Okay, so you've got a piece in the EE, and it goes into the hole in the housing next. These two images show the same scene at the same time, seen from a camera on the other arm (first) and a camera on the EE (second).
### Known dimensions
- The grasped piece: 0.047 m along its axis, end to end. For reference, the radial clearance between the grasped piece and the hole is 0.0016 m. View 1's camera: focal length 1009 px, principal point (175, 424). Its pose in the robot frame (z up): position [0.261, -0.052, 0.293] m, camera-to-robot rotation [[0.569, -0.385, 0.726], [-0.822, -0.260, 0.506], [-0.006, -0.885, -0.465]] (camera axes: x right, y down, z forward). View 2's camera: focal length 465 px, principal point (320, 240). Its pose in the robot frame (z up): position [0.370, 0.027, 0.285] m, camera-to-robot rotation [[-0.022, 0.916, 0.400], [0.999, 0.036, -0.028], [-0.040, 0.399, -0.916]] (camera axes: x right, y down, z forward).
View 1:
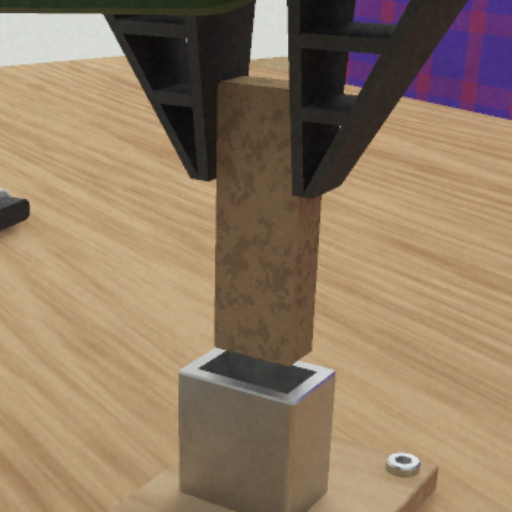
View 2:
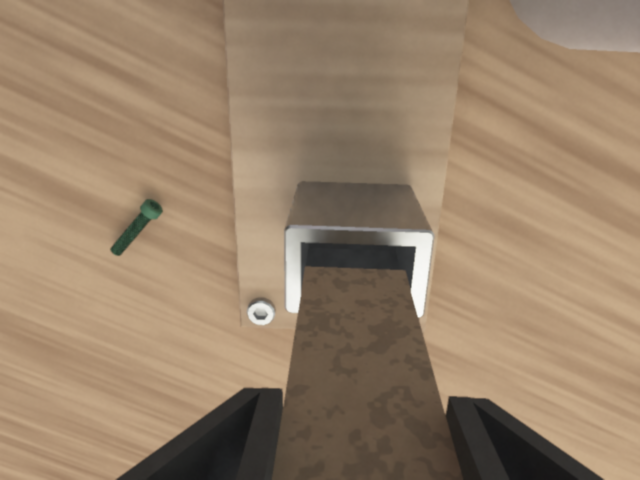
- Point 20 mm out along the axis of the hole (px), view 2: (361, 346)

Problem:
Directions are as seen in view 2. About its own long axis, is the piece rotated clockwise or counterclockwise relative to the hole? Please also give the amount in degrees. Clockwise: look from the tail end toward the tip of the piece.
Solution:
0°
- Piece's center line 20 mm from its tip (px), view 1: (266, 243)
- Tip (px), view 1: (262, 350)
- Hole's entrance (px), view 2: (356, 274)
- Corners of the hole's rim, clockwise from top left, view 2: (300, 242), (416, 246), (409, 305), (300, 300)
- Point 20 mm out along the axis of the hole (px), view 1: (260, 265)
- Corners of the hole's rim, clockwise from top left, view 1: (197, 368), (229, 348), (317, 371), (287, 394)
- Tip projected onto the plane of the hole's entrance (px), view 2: (353, 278)
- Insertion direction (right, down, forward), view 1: [0.01, 0.89, 0.46]

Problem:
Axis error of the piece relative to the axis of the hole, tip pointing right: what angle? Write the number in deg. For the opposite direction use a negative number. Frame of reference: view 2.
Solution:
0

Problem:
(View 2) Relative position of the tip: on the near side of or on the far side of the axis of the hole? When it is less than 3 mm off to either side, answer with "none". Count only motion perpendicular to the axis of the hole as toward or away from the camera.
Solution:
none

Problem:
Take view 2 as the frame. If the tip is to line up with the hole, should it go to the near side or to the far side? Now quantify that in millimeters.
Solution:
Near side, 1 mm
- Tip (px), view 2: (353, 289)
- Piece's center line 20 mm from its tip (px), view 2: (357, 370)
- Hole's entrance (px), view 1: (257, 370)
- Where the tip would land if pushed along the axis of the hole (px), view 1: (261, 369)
